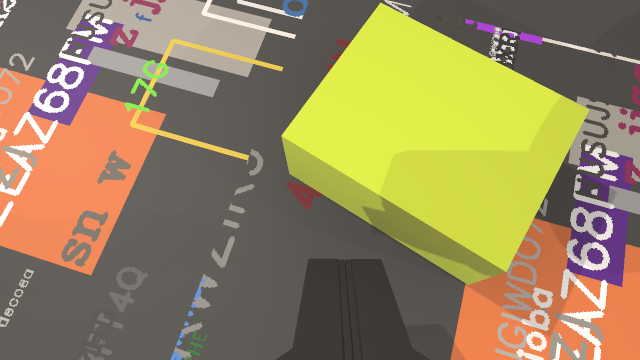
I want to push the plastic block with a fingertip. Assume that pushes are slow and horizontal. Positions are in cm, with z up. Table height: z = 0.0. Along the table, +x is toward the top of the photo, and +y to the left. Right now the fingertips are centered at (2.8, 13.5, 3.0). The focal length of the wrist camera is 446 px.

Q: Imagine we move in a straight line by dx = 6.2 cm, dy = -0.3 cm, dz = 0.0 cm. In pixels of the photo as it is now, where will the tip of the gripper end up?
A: (349, 99)

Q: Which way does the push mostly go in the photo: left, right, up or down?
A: up

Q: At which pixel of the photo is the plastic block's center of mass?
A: (424, 144)

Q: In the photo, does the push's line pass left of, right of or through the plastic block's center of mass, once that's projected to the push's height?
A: Left of it

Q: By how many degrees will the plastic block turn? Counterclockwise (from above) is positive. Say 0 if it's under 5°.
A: -37
